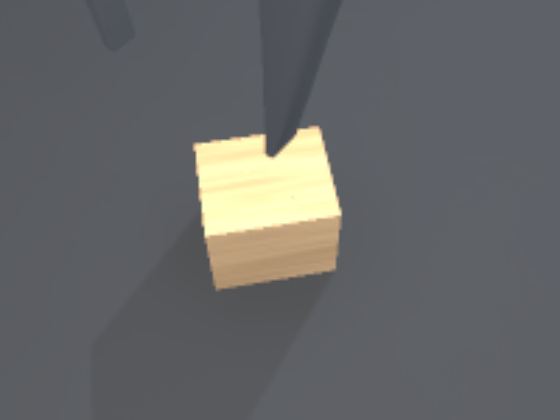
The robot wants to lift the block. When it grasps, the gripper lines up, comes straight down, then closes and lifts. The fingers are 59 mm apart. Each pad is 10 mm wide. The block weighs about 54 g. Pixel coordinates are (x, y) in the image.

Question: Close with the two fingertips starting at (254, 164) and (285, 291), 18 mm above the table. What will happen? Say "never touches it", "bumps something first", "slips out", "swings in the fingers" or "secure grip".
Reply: secure grip
